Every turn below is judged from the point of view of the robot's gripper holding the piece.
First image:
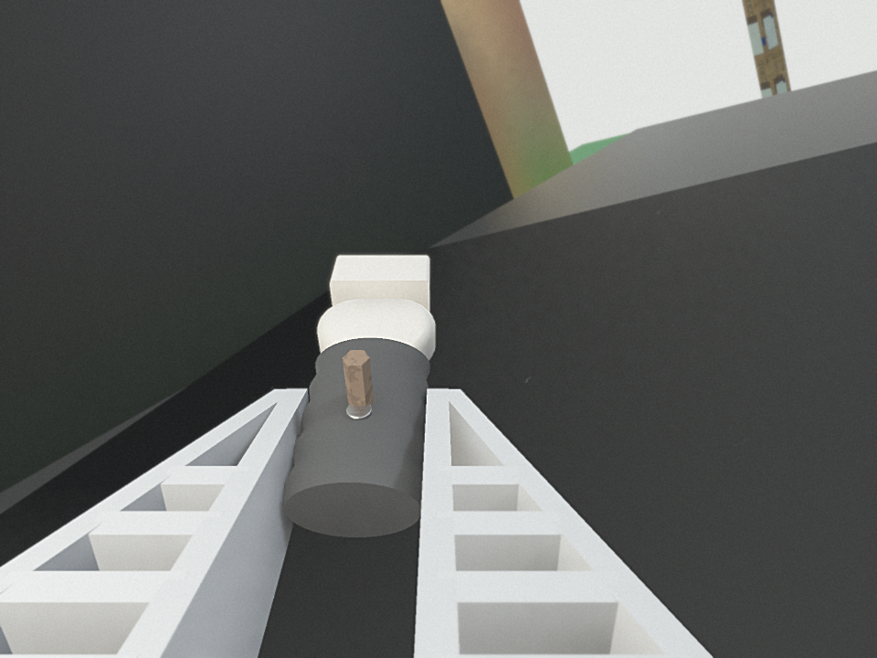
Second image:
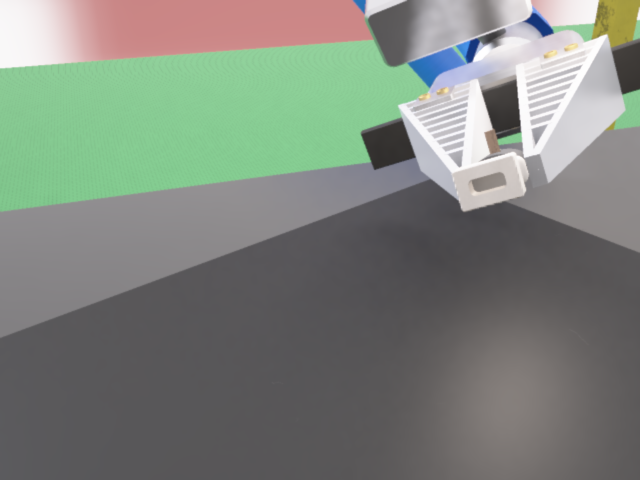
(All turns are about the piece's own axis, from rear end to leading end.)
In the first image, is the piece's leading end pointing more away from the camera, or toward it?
Away

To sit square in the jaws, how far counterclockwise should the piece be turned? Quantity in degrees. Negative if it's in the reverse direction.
0
